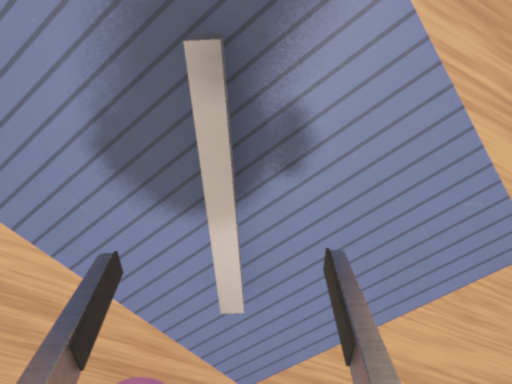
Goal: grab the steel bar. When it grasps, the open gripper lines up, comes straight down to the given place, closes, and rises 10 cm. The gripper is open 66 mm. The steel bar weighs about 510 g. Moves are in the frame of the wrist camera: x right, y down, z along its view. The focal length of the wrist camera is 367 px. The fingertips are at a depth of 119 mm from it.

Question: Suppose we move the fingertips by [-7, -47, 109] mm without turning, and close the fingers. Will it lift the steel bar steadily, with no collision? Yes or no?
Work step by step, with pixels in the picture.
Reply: Open fingertips: [173, 152] and [279, 151]
Their height above the table: 3 mm
Way in: clear.
The fingers overlap it by 15 mm from their tips.
Width at the pads: 17 mm
Once gripped, the pads press on it head-on.
Weight: about 510 g
Center of mass: [221, 199], 32 mm horizontally from the middle of where it's gripped
The pads can hold that.
Answer: Yes

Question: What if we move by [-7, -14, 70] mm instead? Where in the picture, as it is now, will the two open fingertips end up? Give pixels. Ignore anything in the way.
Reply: [158, 209] and [286, 207]

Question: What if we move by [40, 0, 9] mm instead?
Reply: [245, 256] and [434, 254]
